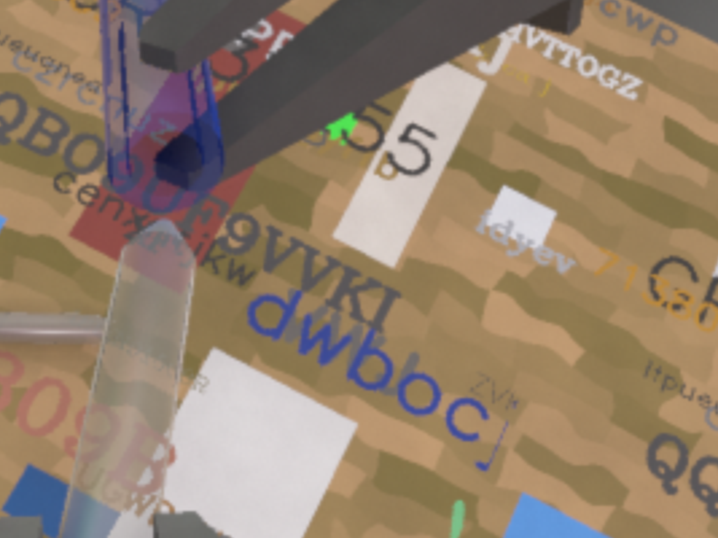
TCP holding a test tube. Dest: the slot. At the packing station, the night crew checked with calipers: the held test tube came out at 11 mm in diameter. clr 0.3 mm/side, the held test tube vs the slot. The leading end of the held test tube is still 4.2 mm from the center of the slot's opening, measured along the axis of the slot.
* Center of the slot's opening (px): [165, 163]
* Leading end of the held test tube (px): [164, 226]
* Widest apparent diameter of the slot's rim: 78 px
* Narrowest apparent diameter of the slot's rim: 66 px
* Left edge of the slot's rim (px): [126, 168]
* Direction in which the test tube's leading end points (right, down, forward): [0.15, -0.67, 0.73]
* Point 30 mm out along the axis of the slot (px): [178, 292]
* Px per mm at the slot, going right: 6.8
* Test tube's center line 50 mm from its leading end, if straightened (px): [188, 470]
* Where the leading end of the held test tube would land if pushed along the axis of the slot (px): [162, 210]
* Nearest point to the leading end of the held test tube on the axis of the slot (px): [167, 179]
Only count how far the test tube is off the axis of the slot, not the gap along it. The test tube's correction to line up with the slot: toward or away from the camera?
Toward
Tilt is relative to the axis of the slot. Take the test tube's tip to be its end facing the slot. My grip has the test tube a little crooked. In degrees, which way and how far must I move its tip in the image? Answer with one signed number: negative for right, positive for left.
9°
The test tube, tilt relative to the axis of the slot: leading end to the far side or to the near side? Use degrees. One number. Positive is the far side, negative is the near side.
5
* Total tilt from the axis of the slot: 10°
